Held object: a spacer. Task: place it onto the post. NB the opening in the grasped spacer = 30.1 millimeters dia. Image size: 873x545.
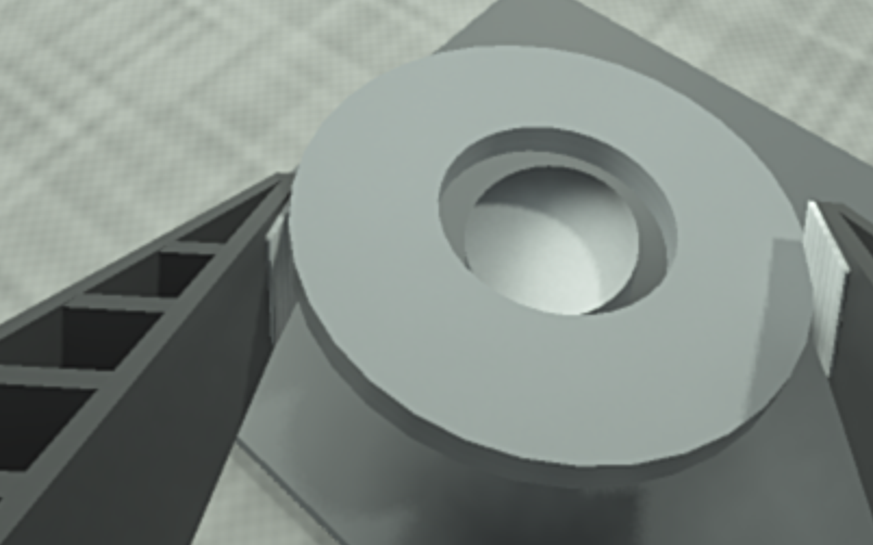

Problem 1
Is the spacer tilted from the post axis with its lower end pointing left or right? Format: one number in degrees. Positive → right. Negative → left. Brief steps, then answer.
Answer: Lower end at [552, 236]
10 mm back along its center line: [568, 182]
If it were straight, that would be at [554, 191]
The difference has a component of 13.6 px right
At about 8.4 px/mm, that's 13.6 / 8.4 = 1.6 mm
Its back end leans asin(1.6 / 10) = 9° that way, so its lower end points left
Answer: -9
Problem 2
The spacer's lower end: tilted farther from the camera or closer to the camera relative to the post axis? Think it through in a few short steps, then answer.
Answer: If it were straight, the spacer would be seen about 32° from end-on
It's seen about 42° from end-on
Its back end leans 42 - 32 = 10° farther from the camera, so its lower end points closer to the camera
Answer: Closer
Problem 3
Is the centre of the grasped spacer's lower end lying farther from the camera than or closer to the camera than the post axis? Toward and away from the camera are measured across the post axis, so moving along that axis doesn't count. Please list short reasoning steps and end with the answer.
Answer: Lower end at [552, 236], post at [551, 236]
Gap along the axis ≈ 7.4 mm
Pushed straight on, it lands at [550, 267]
Its miss has a component of 30.2 px closer to the camera
Scale that way ≈ 6.6 px/mm
Offset = 30.2 / 6.6 = 4.6 mm
Answer: Closer
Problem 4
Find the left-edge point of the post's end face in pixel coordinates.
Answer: [464, 231]
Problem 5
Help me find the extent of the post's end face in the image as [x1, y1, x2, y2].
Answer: [464, 165, 638, 317]
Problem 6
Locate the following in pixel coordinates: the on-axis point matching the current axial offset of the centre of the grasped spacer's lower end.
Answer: [553, 206]
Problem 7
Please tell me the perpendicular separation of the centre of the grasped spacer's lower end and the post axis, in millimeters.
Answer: 4.6 mm
